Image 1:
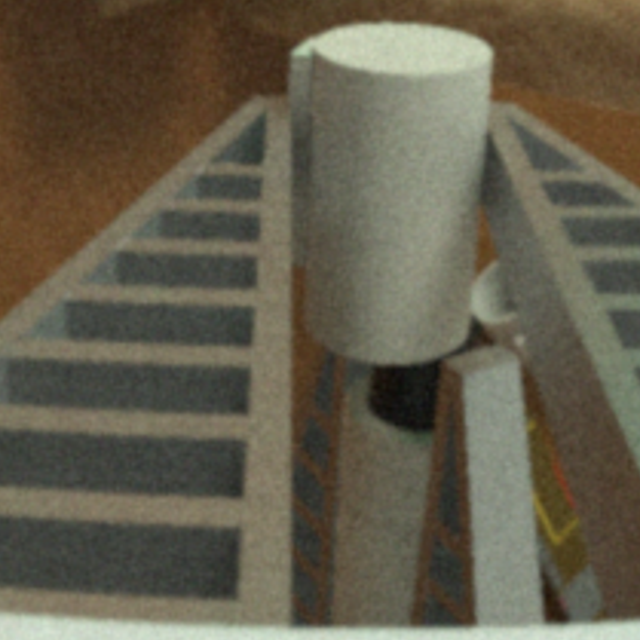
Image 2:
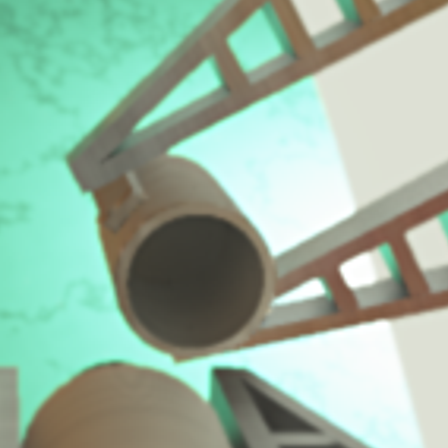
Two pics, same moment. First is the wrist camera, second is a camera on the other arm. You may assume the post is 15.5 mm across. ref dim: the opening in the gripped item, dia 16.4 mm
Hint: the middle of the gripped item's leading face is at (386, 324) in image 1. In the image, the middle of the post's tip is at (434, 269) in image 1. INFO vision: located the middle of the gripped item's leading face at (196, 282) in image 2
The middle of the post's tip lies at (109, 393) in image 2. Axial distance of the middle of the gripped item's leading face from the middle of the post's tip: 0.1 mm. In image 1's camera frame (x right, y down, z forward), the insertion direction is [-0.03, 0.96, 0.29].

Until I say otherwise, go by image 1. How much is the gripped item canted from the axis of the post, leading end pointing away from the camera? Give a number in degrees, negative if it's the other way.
0.0

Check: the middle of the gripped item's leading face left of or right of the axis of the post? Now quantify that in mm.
left, 5.4 mm

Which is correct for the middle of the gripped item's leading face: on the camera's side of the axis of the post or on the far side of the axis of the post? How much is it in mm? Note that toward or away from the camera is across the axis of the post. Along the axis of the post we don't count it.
camera's side, 16.0 mm

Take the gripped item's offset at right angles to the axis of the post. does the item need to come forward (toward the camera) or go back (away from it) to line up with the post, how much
back, 16.0 mm
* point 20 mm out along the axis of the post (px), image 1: (444, 125)
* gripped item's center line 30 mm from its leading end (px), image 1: (401, 84)
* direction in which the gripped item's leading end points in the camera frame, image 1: [-0.03, 0.96, 0.29]
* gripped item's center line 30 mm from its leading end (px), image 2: (167, 226)
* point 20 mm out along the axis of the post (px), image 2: (98, 342)
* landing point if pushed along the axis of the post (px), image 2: (196, 282)
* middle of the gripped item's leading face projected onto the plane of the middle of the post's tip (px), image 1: (386, 325)

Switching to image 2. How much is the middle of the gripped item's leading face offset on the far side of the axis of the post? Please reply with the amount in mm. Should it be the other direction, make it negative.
-9.5

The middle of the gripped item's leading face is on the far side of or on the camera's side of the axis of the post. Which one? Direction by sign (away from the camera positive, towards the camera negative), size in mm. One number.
-9.5
